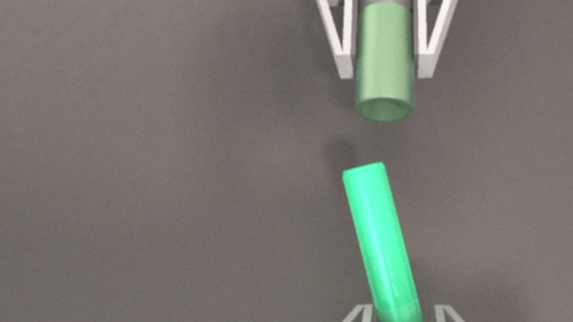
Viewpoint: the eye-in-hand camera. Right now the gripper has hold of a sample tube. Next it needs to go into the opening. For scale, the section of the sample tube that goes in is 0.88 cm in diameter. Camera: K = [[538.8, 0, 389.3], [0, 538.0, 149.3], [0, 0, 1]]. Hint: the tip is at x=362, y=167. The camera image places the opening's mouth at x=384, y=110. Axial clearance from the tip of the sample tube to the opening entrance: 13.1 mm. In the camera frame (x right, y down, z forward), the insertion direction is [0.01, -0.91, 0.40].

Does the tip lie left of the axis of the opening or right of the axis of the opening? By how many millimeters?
Left, 4 mm

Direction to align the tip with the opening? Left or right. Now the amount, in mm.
Right, 4 mm

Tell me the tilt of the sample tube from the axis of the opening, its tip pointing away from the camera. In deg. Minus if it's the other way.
-24

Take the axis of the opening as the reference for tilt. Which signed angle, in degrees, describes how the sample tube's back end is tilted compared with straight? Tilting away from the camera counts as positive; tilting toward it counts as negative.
+24°

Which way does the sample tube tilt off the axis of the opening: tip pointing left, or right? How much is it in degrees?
Left, 15 degrees

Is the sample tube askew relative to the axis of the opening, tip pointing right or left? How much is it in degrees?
Left, 15 degrees

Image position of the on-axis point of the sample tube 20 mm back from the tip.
x=386, y=261

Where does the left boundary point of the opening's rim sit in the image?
x=362, y=110

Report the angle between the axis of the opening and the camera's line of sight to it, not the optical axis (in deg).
62 degrees

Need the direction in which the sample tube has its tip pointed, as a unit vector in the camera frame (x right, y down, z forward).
[-0.24, -0.97, -0.02]

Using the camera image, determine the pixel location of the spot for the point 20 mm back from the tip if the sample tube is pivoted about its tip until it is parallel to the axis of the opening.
x=359, y=264
